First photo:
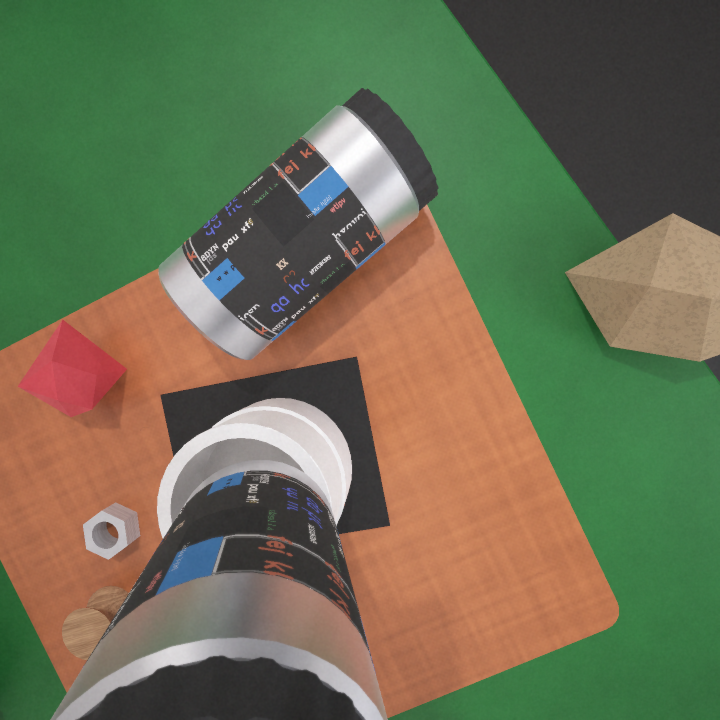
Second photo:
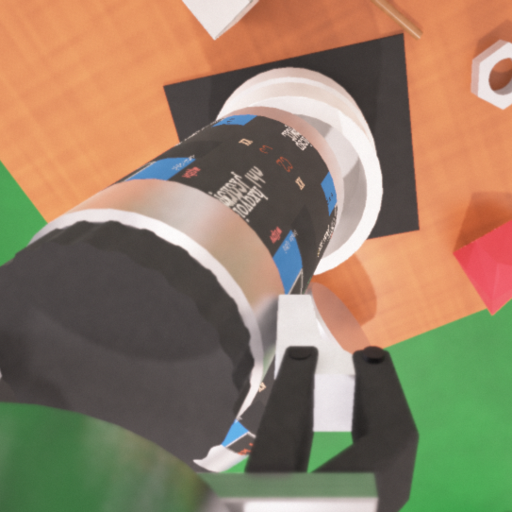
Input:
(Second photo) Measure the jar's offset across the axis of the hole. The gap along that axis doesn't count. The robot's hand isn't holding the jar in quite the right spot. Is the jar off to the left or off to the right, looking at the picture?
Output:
It's off to the left.

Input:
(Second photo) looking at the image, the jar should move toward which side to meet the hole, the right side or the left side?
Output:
the right side

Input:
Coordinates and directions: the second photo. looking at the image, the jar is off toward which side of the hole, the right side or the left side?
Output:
the left side

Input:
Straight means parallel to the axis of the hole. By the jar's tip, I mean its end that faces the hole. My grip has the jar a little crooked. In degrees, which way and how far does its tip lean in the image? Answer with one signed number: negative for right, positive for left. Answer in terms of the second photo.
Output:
-14°

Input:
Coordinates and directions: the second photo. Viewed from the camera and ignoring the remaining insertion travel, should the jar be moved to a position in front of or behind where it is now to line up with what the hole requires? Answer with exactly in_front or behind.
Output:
behind

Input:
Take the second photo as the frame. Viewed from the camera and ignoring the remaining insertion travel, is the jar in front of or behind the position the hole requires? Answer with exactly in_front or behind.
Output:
in_front

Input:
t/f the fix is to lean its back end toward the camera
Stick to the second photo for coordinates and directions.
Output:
true

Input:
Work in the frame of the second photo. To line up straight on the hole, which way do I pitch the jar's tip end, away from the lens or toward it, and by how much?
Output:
Away from the lens, 2°

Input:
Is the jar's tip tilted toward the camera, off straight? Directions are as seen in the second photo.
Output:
Yes.
